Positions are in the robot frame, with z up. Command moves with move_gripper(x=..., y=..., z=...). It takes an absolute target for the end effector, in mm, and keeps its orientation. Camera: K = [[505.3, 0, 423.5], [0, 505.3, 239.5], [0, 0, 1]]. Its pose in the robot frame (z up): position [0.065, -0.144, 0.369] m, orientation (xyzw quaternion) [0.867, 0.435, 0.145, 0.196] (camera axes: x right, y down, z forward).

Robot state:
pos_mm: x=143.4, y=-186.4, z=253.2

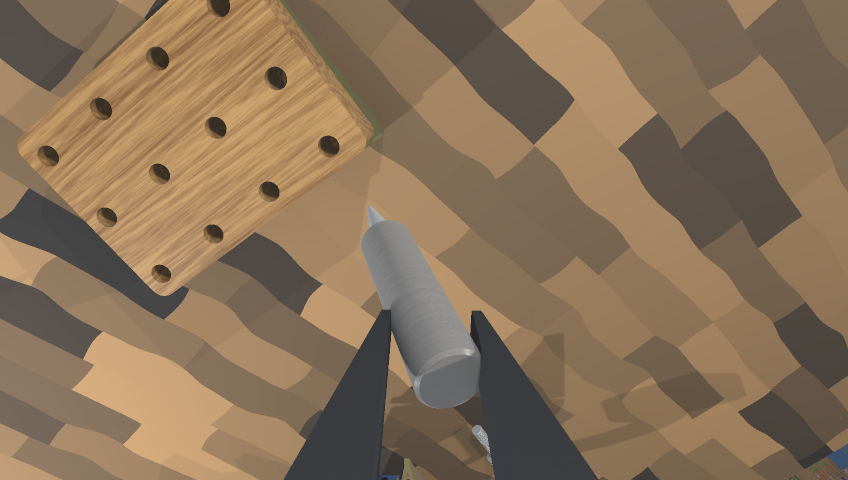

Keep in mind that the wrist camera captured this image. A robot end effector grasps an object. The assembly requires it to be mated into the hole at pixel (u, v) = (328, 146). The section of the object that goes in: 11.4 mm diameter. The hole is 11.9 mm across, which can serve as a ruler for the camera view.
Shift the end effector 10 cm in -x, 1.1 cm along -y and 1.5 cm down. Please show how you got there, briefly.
Now at x=143.4, y=-186.4, z=253.2
Move by x=-100.0, y=-11.0, z=-15.0
x: 143.4 - 100.0 = 43.4
y: -186.4 - 11.0 = -197.4
z: 253.2 - 15.0 = 238.2
So: move_gripper(x=43.4, y=-197.4, z=238.2)
